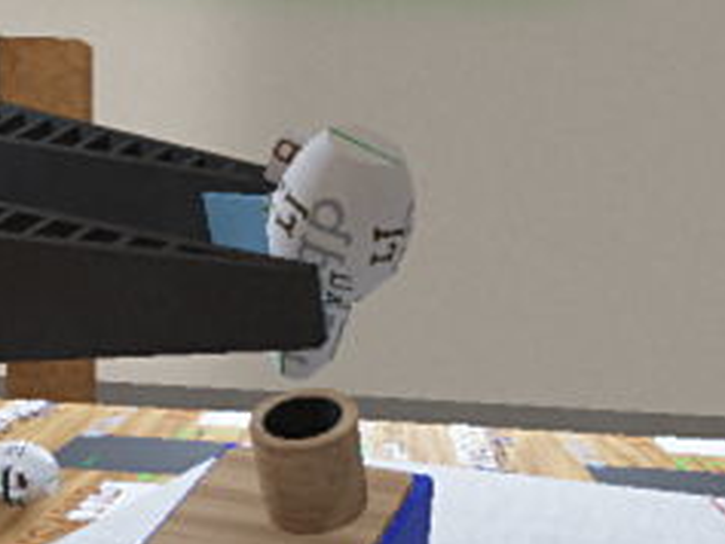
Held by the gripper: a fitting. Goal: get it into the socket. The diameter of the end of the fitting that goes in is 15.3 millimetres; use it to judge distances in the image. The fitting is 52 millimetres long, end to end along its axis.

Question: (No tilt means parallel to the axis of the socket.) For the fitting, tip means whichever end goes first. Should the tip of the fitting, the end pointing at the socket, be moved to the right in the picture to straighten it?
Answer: Yes

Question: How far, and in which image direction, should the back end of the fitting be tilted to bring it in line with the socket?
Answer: 22° to the left

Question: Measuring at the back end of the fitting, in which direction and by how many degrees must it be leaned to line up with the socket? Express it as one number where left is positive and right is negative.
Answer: +22°

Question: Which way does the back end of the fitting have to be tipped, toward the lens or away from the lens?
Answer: Away from the lens
